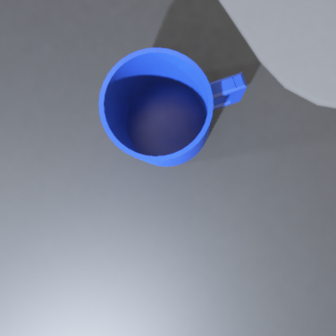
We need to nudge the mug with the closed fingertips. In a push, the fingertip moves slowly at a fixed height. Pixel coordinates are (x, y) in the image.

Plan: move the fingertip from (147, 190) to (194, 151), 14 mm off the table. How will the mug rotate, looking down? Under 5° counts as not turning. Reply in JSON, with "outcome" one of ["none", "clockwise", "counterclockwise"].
{"outcome": "counterclockwise"}

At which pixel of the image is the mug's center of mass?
(169, 114)
